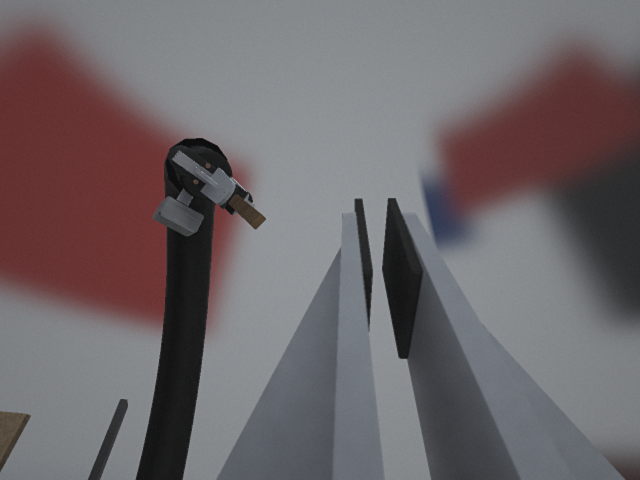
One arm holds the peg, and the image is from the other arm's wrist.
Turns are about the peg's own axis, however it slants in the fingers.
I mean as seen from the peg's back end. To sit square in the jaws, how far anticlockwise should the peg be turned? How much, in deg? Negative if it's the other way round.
-9
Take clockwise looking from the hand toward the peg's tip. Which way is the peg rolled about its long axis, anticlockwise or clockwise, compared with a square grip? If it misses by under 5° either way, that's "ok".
Anticlockwise
